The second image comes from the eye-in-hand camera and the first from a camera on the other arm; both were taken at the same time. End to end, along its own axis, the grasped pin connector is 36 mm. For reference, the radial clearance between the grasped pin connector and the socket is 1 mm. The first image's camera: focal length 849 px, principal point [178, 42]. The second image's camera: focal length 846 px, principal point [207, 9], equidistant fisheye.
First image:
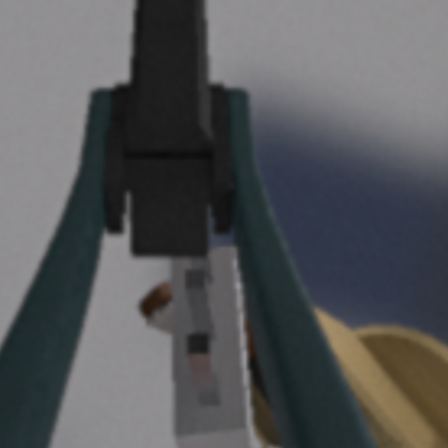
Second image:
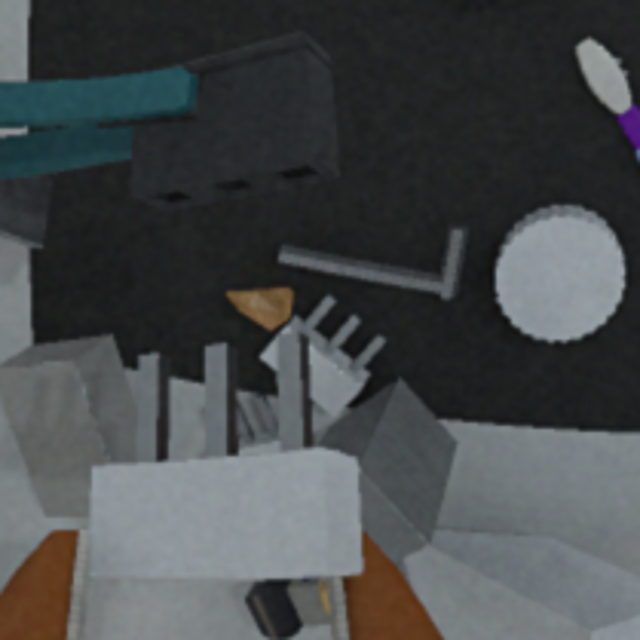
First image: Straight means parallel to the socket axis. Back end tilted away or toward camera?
away
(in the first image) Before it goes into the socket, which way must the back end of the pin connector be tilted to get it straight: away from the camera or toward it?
The back end must be tilted 4° toward the camera.
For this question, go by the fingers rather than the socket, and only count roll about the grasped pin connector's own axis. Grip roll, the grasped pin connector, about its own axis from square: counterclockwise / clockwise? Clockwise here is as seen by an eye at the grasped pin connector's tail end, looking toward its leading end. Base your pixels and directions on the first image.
Counterclockwise
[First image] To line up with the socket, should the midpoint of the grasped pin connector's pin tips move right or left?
Left
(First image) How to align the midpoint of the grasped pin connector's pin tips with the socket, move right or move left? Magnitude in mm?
Left, 4 mm
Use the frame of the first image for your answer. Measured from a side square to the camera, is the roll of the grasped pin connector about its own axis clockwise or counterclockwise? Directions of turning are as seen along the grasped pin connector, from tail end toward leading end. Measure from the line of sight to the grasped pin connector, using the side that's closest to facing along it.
Counterclockwise
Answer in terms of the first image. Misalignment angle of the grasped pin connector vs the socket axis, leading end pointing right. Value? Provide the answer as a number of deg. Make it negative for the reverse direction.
-7
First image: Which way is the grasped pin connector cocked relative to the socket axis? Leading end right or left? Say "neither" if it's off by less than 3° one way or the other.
Left
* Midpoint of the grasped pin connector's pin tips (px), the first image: [195, 278]
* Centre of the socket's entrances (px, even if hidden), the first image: [170, 167]
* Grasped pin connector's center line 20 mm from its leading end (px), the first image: [207, 336]
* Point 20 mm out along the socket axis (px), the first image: [171, 251]
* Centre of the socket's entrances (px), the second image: [232, 188]
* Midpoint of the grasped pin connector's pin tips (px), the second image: [221, 347]
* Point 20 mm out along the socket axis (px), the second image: [233, 305]
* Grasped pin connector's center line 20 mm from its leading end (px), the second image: [221, 474]
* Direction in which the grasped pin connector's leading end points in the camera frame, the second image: [0.00, -0.77, 0.63]
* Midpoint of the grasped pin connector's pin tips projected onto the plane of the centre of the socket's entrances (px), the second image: [220, 181]
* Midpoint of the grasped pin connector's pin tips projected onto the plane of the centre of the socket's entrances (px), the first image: [197, 167]
